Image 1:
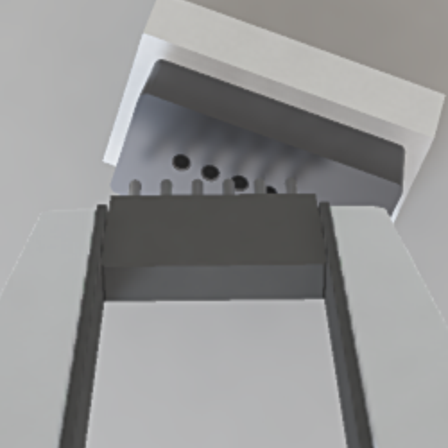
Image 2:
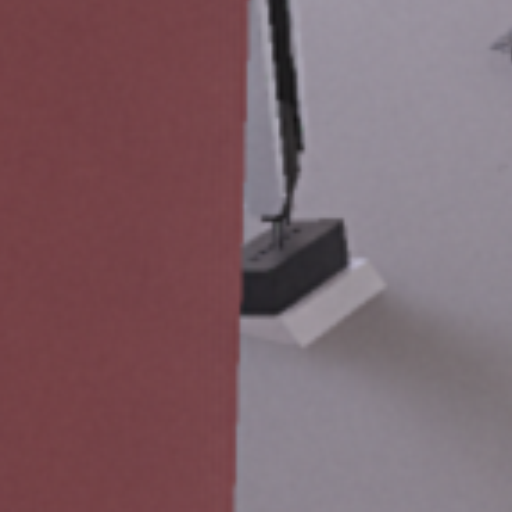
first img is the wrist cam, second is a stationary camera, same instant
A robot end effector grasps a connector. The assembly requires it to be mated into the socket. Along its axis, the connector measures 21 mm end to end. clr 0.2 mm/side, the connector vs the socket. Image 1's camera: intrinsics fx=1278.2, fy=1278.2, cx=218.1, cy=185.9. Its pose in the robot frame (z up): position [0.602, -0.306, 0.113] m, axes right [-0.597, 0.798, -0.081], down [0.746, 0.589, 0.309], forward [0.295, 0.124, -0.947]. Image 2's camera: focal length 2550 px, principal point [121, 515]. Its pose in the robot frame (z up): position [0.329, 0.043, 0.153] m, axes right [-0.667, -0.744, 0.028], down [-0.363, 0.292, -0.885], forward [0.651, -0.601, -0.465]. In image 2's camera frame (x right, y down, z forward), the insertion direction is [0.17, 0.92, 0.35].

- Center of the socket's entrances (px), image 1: [253, 188]
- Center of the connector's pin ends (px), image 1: [212, 184]
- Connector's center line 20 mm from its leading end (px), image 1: [214, 276]
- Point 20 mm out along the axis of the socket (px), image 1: [227, 289]
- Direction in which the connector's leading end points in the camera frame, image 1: [-0.01, -0.46, 0.89]
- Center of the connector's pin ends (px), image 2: [285, 228]
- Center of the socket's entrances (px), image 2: [276, 244]
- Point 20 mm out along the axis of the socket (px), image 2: [259, 141]
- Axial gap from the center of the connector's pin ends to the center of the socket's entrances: 1.7 mm
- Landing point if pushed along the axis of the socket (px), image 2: [286, 236]
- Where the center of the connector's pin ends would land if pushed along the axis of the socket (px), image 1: [215, 176]

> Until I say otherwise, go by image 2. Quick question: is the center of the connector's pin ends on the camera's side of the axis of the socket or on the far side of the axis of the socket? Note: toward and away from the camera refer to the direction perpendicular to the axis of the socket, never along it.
Far side

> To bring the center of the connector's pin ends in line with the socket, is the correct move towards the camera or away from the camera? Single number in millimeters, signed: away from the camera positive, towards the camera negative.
-4.1

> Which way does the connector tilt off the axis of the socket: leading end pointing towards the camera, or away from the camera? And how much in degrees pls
Away, 10.1 degrees

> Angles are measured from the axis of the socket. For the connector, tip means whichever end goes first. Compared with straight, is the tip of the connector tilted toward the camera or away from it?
The tip is tilted 10.1° away from the camera.

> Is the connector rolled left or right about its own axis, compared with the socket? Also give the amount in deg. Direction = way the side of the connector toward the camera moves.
Right, 18.4 degrees

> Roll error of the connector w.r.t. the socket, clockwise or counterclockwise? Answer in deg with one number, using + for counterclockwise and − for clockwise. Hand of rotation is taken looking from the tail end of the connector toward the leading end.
18.4

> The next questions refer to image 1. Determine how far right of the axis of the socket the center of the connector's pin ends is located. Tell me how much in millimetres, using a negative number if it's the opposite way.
-4.6

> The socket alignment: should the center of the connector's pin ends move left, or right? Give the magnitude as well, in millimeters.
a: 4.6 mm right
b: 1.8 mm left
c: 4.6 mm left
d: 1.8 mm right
a
